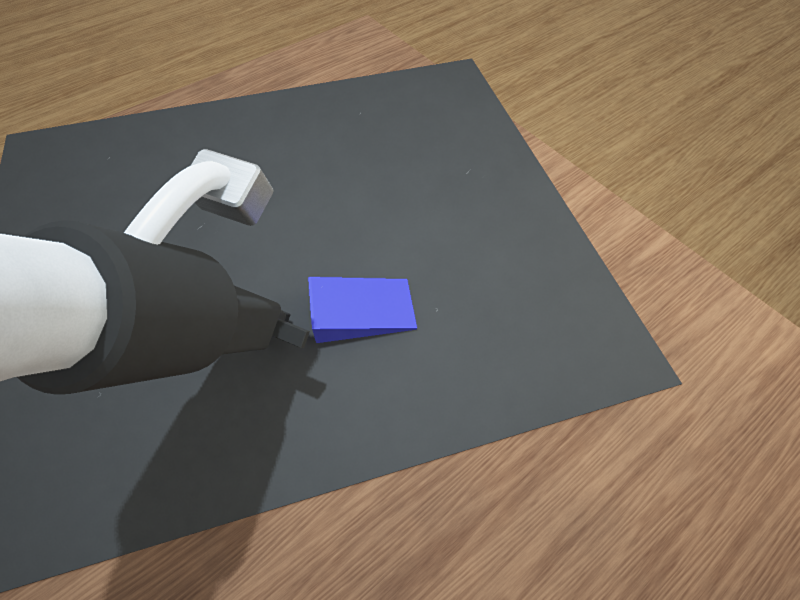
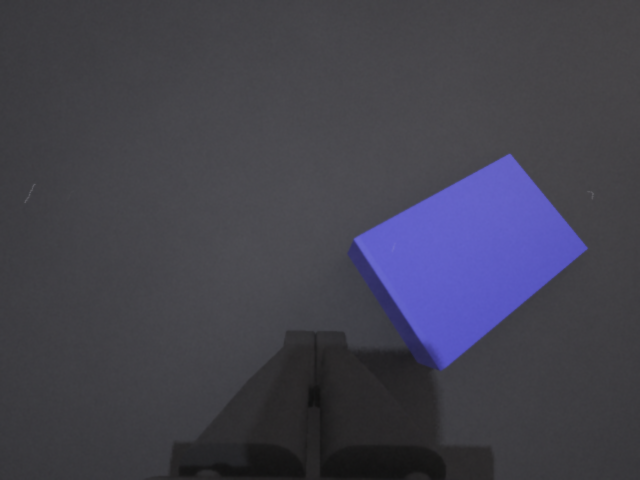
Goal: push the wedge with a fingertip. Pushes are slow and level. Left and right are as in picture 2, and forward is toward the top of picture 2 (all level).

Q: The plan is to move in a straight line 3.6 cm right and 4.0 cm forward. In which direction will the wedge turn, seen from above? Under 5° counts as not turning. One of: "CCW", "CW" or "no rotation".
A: CW
